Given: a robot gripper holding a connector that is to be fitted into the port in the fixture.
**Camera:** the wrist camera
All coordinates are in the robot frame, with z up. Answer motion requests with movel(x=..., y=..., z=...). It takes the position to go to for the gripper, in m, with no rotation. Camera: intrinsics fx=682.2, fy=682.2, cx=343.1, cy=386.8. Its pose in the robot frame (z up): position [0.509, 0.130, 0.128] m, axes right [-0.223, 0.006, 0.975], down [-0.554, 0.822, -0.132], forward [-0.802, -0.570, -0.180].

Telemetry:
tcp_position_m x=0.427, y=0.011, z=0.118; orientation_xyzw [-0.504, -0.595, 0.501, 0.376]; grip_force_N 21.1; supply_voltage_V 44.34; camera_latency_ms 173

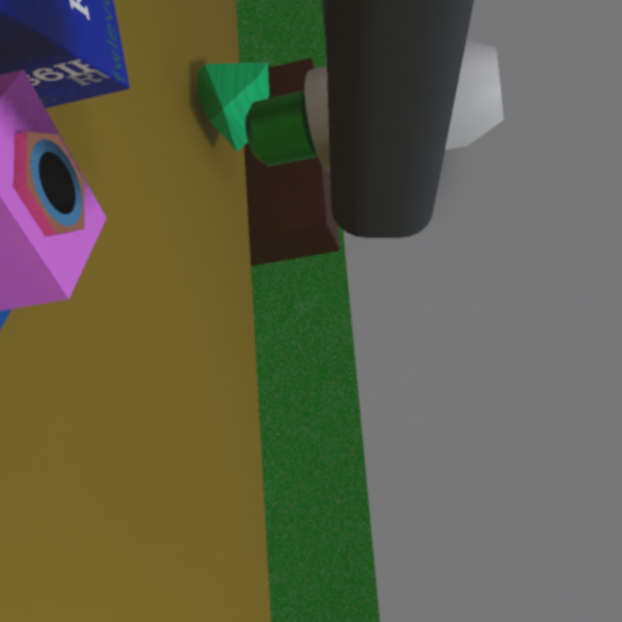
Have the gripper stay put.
movel(x=0.427, y=0.011, z=0.118)
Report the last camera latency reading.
173 ms
